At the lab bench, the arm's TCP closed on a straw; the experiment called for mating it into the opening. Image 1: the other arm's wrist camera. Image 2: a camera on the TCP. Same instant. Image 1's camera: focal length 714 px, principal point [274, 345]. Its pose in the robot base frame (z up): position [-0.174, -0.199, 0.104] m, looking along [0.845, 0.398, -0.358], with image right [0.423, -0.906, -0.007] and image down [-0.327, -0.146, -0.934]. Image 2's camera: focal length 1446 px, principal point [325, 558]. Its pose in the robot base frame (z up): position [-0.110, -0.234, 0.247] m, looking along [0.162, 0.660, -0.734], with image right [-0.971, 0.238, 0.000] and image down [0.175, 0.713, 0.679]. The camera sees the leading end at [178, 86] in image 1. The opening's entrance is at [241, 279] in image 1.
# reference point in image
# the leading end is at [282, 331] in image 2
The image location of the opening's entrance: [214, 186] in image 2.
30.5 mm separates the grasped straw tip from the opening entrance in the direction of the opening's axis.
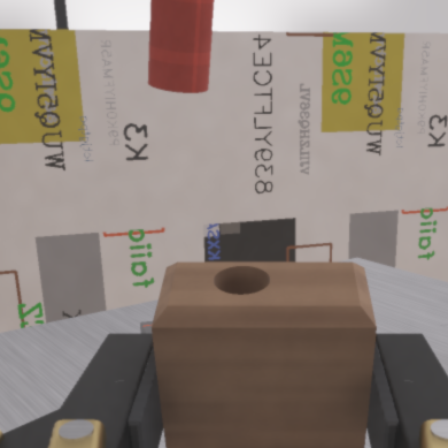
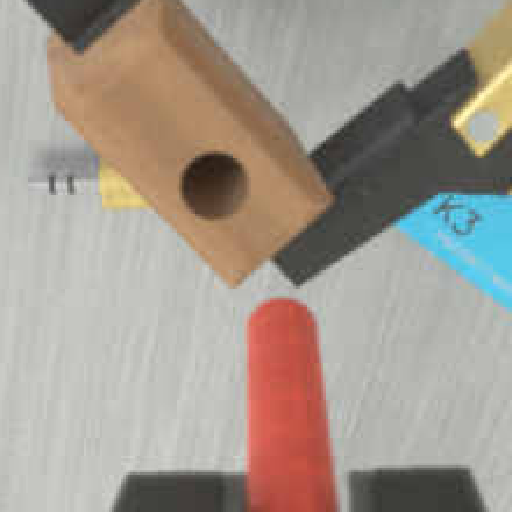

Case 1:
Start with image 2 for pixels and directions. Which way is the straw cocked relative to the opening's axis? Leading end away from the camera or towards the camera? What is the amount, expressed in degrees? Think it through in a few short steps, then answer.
If it were straight, the straw would be seen about 26° from end-on
It's seen about 22° from end-on
Its tail end leans 26 - 22 = 4° towards the camera, so its leading end points away from the camera
Final answer: away, 4°
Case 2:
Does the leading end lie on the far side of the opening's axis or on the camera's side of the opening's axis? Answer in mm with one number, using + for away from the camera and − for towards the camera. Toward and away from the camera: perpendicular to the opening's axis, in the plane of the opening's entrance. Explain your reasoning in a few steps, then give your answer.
Image 2: leading end at [282, 331], opening at [214, 186]
Image 1: leading end at [178, 86], opening at [241, 279]
Let g be the gap along the axis, d the offset away from image 2's camera, and s the offset to the right in image 2
s ≈ 1.1 mm
In image 2 it looks 18.3 mm out along the axis: 0.34 g + 0.94 d - 0.01 s = 18.3
In image 1 it looks 27.6 mm out along the axis: 0.86 g + 0.2 d - 0.46 s = 27.6
Solving: g = 30.7 mm, d = 8.4 mm
Final answer: 8.4
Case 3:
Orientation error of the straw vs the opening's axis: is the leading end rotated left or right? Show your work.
Leading end at [282, 331]
30 mm back along its center line: [289, 443]
If it were straight, that would be at [330, 451]
The difference has a component of 35.6 px left
At about 9.85 px/mm, that's 35.6 / 9.85 = 3.6 mm
Its tail end leans asin(3.6 / 30) = 7° that way, so its leading end points right
Final answer: right
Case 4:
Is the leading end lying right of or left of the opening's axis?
right
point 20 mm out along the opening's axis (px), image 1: [238, 162]
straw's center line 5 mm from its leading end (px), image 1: [180, 48]
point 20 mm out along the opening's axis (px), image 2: [235, 240]
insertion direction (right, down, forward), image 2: [-0.19, -0.54, 0.82]
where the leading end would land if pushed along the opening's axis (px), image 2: [244, 239]
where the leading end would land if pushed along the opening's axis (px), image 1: [192, 273]
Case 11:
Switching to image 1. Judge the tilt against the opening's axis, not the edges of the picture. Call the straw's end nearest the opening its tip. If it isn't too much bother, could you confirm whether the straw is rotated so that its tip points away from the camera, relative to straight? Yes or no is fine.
No
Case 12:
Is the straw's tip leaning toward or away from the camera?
It's leaning toward the camera.
